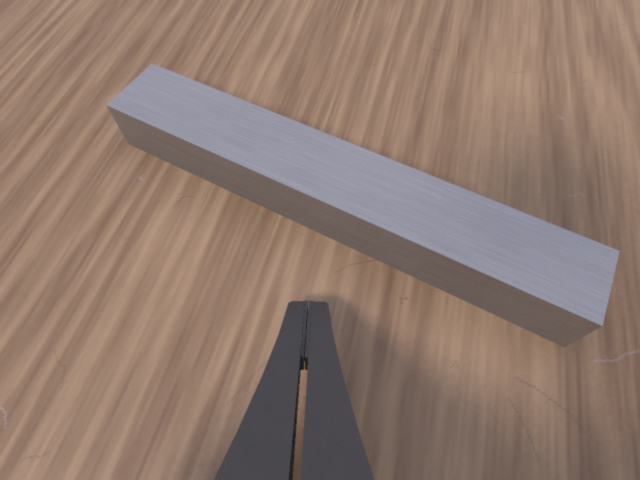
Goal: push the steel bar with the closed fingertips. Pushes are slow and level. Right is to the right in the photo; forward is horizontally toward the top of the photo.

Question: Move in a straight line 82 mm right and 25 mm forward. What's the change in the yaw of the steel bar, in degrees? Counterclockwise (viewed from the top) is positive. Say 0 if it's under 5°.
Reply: 19
